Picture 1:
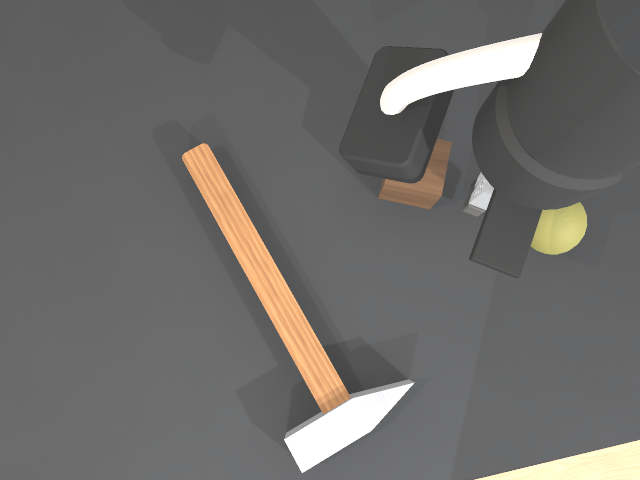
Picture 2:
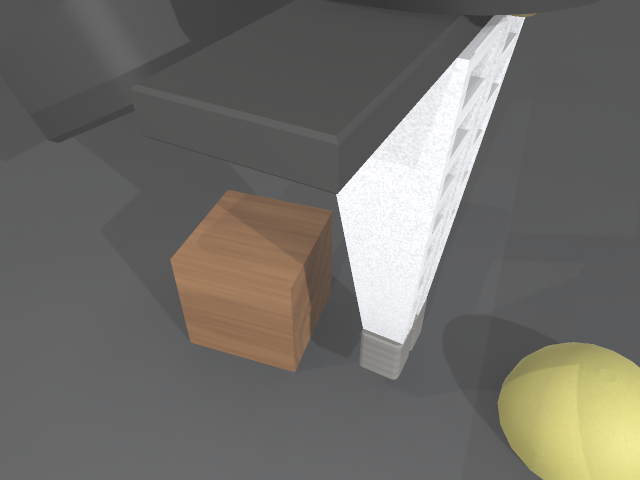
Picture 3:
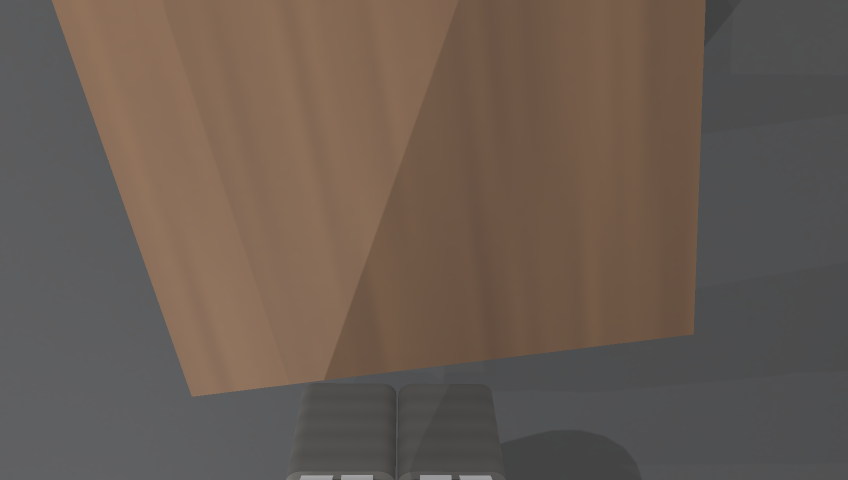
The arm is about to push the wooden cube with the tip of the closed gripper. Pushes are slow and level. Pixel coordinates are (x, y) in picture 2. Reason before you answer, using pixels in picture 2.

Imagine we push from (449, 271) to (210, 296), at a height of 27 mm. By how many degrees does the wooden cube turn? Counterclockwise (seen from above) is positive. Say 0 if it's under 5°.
Center of mass: (260, 277)
Looking along the push, its line passes 15 mm left of the center of mass.
Pushing on the left turns it clockwise.
Answer: -41
